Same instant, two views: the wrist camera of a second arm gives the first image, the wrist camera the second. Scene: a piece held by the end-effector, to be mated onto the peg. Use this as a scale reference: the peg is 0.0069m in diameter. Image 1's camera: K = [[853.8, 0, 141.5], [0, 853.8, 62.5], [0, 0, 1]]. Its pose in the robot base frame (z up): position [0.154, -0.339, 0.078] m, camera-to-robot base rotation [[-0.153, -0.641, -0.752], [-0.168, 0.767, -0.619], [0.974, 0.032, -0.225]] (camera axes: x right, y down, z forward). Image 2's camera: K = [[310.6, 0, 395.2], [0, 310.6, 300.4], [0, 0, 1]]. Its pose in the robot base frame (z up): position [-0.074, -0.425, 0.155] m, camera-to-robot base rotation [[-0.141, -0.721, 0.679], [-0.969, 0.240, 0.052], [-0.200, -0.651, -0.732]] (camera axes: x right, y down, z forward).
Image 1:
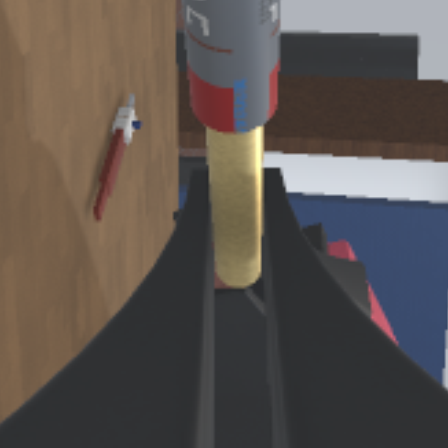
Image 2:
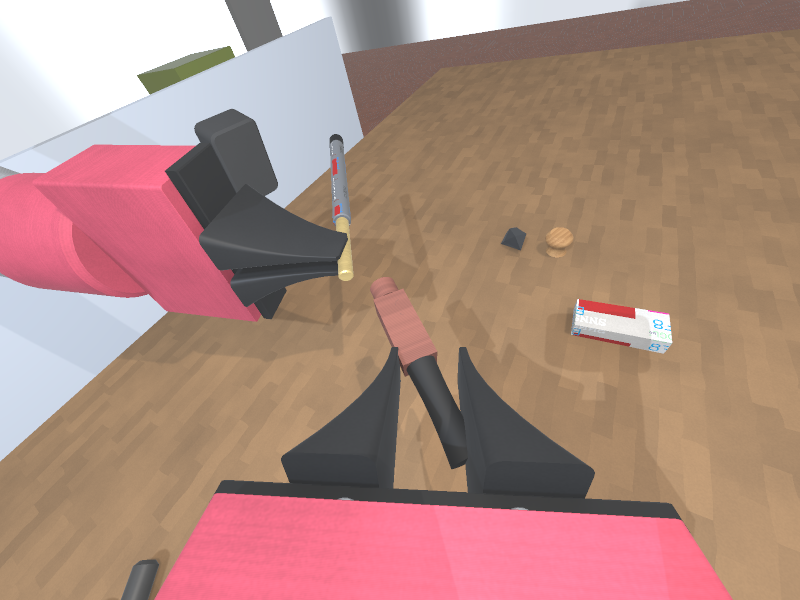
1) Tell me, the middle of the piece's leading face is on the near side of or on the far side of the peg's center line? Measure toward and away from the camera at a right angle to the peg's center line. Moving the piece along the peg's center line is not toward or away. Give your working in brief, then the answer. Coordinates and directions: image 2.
Image 2: leading end at [382, 285], peg at [346, 276]
Image 1: leading end at [222, 202], peg at [238, 268]
Let g be the gap along the axis, d the offset away from image 2's camera, and s the offset to the right in image 2
s ≈ 15.6 mm
In image 2 it looks 5.0 mm out along the axis: 0.71 g + 0.71 d - 0.05 s = 5.0
In image 1 it looks -2.4 mm across the axis (right is positive): -1.0 d - 0.07 s = -2.4
Solving: g = 6.8 mm, d = 1.3 mm
Final answer: Far side
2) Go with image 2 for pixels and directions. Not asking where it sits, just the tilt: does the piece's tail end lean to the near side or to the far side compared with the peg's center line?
Far side
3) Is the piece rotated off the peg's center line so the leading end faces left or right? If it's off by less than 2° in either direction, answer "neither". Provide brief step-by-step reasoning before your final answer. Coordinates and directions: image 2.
Leading end at [382, 285]
50 mm back along its center line: [430, 383]
If it were straight, that would be at [400, 390]
The difference has a component of 31.4 px right
At about 2.83 px/mm, that's 31.4 / 2.83 = 11.1 mm
Its tail end leans asin(11.1 / 50) = 13° that way, so its leading end points left
Final answer: Left
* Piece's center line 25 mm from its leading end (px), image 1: [220, 242]
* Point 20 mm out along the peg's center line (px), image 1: [239, 321]
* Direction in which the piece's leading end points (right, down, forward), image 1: [-0.07, -0.45, -0.89]
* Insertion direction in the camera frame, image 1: [-0.10, -0.64, -0.76]
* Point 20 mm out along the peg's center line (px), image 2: [348, 310]
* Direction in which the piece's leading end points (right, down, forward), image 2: [-0.37, -0.73, 0.58]
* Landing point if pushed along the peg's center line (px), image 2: [380, 274]
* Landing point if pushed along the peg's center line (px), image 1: [221, 181]
